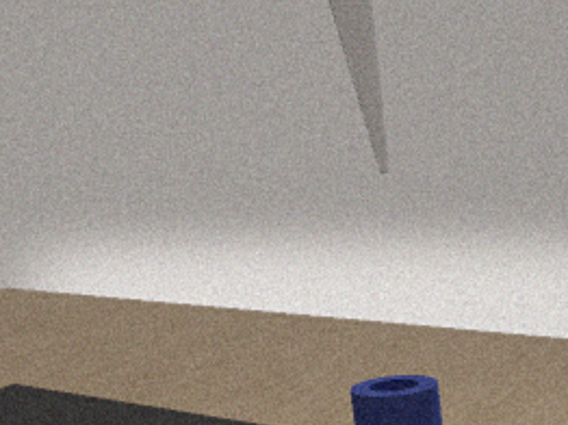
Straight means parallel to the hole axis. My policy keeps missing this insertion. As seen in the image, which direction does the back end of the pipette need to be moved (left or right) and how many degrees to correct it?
Right, 4.7 degrees
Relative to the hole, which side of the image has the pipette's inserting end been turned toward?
Right
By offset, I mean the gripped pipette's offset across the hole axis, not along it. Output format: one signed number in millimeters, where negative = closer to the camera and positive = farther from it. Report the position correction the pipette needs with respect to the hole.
4.1
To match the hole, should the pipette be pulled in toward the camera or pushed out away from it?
Pushed out
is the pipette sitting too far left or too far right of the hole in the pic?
too far right
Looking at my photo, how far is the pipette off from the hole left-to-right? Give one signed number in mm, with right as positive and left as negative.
+3.3 mm
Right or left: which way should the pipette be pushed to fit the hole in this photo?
It should be pushed to the left.
